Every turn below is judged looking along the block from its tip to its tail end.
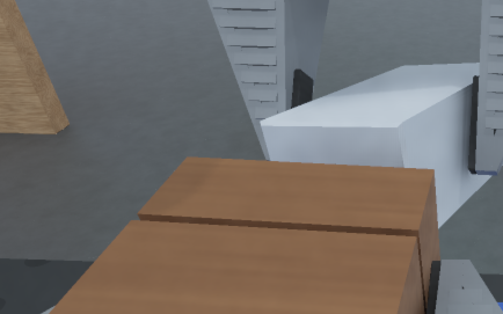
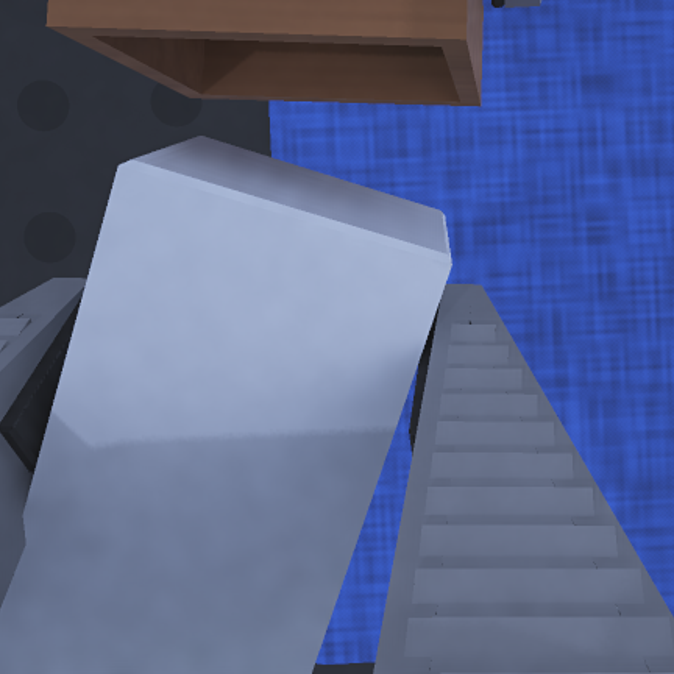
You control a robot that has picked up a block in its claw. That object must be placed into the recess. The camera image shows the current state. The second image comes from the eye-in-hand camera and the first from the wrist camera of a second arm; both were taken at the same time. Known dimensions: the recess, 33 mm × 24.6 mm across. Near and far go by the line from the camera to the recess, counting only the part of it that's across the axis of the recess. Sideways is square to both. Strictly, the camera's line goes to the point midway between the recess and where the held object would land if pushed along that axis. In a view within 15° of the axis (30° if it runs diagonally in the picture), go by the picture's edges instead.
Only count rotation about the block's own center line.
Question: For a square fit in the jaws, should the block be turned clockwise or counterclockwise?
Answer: Clockwise
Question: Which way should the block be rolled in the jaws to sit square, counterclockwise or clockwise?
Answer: Clockwise
